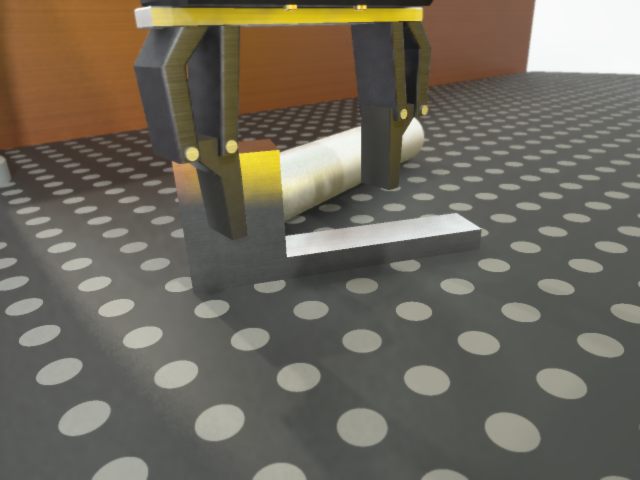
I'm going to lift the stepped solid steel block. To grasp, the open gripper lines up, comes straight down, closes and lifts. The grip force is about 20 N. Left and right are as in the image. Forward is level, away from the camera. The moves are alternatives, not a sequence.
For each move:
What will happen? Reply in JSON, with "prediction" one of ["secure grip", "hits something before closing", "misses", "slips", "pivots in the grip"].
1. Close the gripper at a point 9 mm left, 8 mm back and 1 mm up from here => {"prediction": "slips"}
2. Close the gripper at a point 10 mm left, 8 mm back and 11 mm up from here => {"prediction": "slips"}
